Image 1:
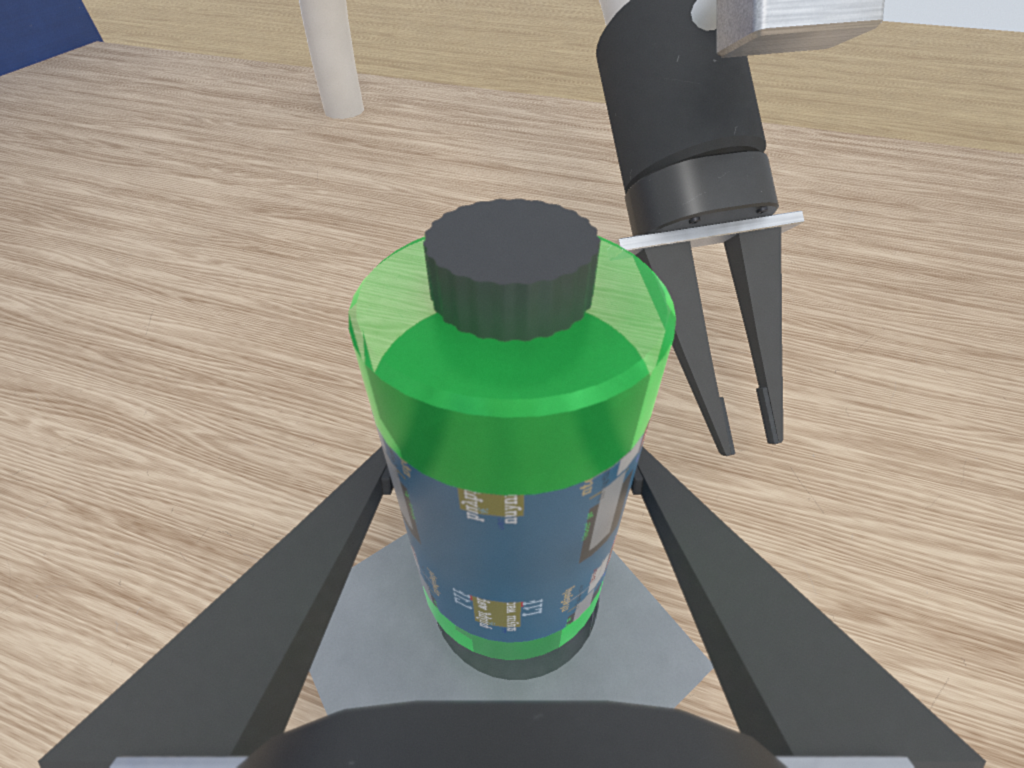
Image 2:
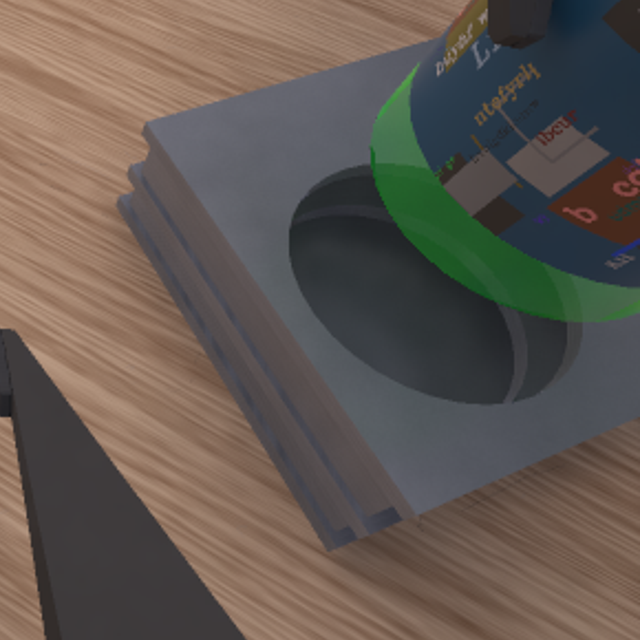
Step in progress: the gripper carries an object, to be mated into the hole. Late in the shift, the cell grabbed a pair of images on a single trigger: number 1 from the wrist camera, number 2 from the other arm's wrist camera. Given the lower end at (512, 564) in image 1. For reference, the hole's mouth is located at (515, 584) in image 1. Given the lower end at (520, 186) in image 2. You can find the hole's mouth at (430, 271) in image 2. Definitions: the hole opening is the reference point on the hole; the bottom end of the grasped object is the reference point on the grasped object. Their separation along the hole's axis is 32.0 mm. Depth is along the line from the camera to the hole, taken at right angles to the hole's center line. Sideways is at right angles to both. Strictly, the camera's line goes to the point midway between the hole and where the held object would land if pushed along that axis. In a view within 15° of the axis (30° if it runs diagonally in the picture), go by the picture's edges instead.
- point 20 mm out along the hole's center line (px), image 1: (516, 567)
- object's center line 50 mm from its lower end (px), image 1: (512, 488)
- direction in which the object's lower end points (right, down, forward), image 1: [0.00, 0.72, 0.70]
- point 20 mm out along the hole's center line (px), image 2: (480, 227)
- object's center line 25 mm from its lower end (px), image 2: (611, 116)
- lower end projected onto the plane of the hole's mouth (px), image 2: (436, 262)
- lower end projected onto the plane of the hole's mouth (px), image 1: (512, 593)
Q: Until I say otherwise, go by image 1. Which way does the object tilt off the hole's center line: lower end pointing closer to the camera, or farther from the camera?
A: closer
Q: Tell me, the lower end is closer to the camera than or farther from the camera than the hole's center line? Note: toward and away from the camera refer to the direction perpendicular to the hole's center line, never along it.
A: closer
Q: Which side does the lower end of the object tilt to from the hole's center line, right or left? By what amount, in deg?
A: 0°
